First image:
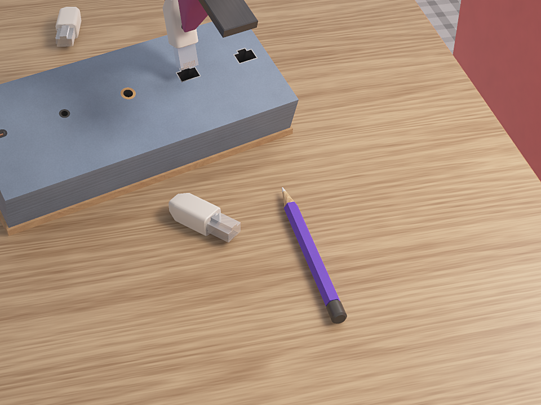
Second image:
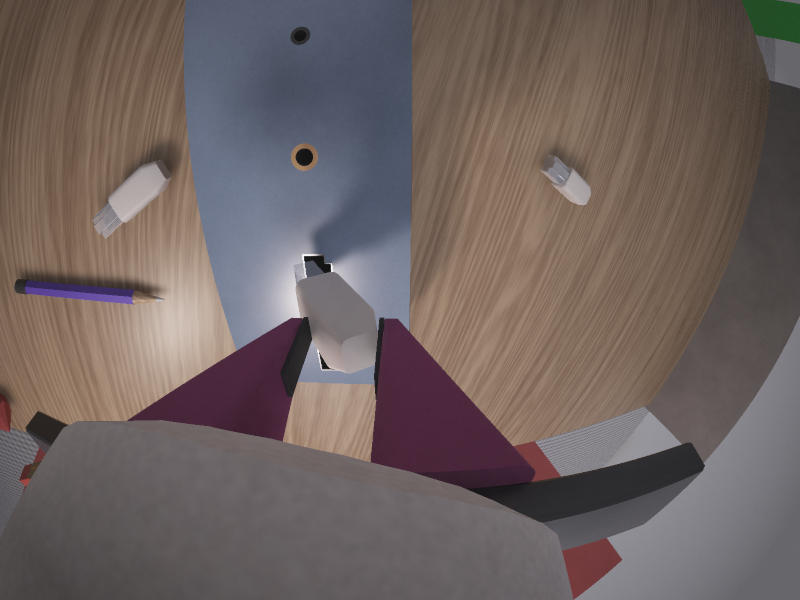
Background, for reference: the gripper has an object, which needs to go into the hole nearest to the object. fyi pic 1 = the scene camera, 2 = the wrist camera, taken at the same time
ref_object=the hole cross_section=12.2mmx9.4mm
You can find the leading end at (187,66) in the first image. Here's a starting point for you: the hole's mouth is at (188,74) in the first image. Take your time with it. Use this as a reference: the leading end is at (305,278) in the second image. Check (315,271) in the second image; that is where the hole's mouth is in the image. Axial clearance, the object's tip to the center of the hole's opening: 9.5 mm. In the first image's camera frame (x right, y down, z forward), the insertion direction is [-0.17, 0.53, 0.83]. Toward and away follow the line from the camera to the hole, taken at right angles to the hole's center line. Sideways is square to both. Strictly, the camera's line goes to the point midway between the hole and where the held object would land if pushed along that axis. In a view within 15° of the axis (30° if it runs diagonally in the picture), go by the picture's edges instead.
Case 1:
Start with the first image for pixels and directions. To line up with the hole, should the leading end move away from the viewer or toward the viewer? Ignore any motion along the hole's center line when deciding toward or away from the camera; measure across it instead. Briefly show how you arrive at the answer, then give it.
The first image: leading end at (187,66), hole at (188,74)
The second image: leading end at (305,278), hole at (315,271)
Let g be the gap along the axis, d the offset away from the first image's camera, and s the offset to the right in the first image
s ≈ -1.1 mm
In the first image it looks 4.6 mm out along the axis: 0.64 g + 0.76 d = 4.6
In the second image it looks -1.9 mm across the axis (right is positive): 1.0 d - 0.02 s = -1.9
Solving: g = 9.5 mm, d = -1.9 mm
Answer: Away
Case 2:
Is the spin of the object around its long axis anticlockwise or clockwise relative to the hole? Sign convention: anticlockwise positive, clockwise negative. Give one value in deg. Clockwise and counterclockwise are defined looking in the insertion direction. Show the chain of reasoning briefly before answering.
Across its leading end, its midline runs from (179,69) to (196,63)
Matched to the hole, that would run from (179,69) to (196,63)
So it's rolled about 0°
Answer: 0
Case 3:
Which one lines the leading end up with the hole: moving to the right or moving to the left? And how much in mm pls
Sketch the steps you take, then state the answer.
Leading end at (187,66), hole at (188,74)
Gap along the axis ≈ 9.5 mm
Pushed straight in, it lands at (186,76)
Its miss has a component of 1.7 px to the left
Scale that way ≈ 1.65 px/mm
Offset = 1.7 / 1.65 = 1.0 mm
Answer: 1.0 mm right
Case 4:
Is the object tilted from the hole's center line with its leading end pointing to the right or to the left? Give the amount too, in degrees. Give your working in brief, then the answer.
Leading end at (187,66)
30 mm back along its center line: (179,18)
If it were straight, that would be at (192,32)
The difference has a component of 15.0 px to the left
At about 1.74 px/mm, that's 15.0 / 1.74 = 8.6 mm
Its tail end leans asin(8.6 / 30) = 17° that way, so its leading end points to the right
Answer: 17 degrees right
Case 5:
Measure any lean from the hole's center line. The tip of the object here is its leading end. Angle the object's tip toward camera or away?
away
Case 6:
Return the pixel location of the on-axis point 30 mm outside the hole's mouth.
(193,41)
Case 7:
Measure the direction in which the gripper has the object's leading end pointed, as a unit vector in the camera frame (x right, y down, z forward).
[0.11, 0.85, 0.51]
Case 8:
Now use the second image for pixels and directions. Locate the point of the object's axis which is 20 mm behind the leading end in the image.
(325,305)
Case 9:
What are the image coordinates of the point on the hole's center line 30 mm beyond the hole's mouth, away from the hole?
(291,318)
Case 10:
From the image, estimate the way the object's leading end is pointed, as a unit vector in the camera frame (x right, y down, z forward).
[-0.51, -0.42, 0.75]
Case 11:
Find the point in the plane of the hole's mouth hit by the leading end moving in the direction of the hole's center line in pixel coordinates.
(312,266)
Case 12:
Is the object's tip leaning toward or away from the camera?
It's leaning away from the camera.
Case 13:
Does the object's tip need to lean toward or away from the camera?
It needs to lean toward the camera.
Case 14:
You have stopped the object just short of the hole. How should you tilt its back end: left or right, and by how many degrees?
Left, 25°
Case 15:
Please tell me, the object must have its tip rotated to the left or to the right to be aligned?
To the right.
